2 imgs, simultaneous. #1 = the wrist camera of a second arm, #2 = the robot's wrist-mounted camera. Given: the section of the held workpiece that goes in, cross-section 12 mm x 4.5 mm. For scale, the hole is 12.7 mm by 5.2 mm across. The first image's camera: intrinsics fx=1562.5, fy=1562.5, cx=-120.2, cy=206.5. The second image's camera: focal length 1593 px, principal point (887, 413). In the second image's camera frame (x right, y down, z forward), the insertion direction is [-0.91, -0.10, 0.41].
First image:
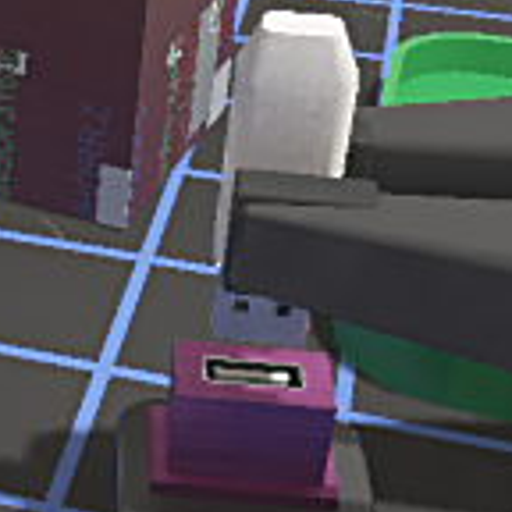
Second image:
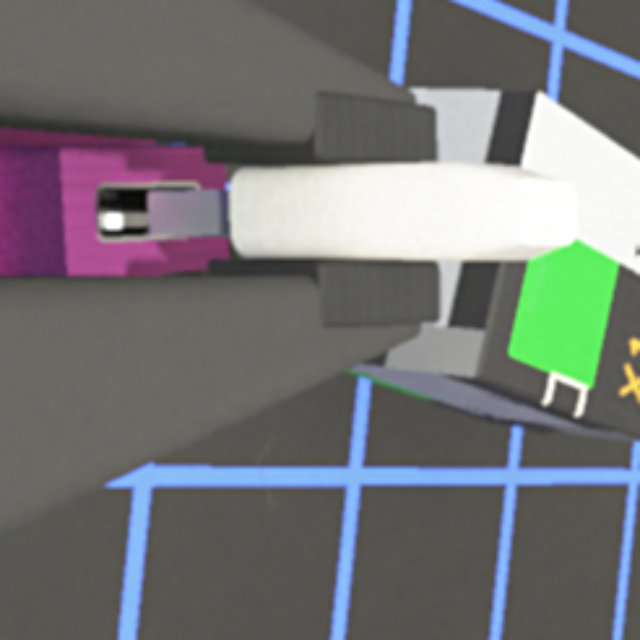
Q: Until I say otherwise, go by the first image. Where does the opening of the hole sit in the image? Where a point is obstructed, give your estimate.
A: (253, 373)
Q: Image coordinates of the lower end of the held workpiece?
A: (256, 333)
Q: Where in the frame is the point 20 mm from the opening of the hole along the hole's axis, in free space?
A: (272, 244)
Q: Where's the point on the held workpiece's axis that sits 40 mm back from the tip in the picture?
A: (297, 63)
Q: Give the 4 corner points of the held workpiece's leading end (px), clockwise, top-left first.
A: (211, 318), (302, 329), (303, 348), (210, 338)
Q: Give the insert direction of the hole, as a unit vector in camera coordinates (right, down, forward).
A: [-0.01, 0.88, 0.48]
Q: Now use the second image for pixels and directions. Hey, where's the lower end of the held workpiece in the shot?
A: (194, 215)
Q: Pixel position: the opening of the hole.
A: (150, 211)
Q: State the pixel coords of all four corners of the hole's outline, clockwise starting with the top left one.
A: (97, 188), (197, 185), (199, 232), (100, 238)
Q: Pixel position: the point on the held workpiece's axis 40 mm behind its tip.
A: (503, 212)
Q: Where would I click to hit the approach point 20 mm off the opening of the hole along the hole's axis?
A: (291, 220)
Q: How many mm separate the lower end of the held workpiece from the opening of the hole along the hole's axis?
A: 6 mm
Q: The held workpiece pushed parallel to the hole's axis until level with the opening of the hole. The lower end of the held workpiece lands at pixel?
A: (152, 212)
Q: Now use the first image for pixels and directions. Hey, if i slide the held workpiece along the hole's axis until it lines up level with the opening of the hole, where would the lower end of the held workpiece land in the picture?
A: (251, 372)
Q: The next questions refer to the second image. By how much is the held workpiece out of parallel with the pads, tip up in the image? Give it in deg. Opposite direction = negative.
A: 0
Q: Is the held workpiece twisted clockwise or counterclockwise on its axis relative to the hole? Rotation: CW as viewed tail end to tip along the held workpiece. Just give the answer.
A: Clockwise
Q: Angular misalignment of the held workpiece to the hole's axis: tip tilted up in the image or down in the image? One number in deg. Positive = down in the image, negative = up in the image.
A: 3
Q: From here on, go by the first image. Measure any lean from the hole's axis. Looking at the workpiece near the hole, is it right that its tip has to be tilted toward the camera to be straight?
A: Yes
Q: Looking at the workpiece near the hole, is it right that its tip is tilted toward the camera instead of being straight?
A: No
